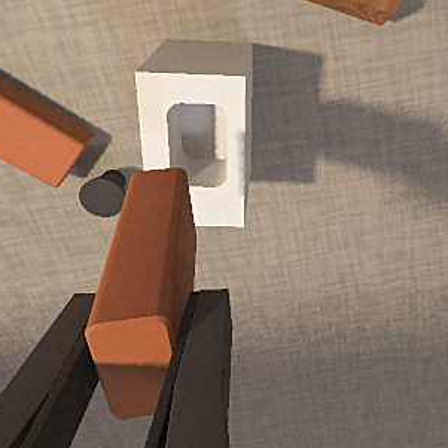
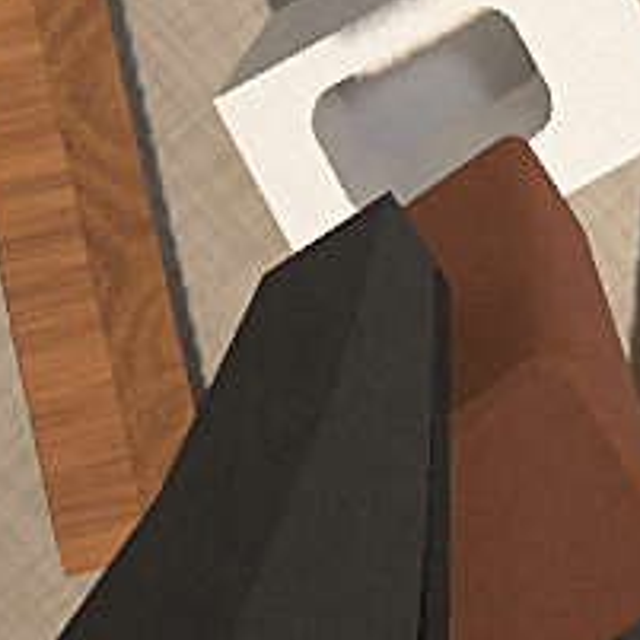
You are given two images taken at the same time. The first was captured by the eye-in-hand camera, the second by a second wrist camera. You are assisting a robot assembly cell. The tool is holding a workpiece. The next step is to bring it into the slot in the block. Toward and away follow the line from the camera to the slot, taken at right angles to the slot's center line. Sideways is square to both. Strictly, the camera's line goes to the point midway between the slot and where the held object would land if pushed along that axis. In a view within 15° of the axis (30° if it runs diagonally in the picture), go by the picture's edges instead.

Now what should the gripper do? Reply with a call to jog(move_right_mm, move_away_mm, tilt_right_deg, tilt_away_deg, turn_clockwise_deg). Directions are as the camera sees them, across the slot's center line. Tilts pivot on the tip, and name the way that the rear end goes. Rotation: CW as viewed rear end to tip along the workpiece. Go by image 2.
jog(-3.0, -2.1, 1, 7, 5)
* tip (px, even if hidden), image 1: (165, 208)
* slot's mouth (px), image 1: (197, 146)
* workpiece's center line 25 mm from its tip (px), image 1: (155, 272)
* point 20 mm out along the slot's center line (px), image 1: (187, 175)
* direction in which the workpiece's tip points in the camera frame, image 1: [-0.16, -0.45, 0.88]
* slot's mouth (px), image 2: (431, 111)
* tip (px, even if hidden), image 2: (451, 258)
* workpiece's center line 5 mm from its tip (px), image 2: (450, 277)
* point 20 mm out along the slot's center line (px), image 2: (428, 171)
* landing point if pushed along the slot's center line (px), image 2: (452, 127)
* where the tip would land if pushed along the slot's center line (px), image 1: (188, 150)
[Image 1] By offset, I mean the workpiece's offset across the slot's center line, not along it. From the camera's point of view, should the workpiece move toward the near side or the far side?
Toward the near side.
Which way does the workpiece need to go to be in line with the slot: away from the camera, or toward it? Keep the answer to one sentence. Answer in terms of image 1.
It needs to go toward the camera.
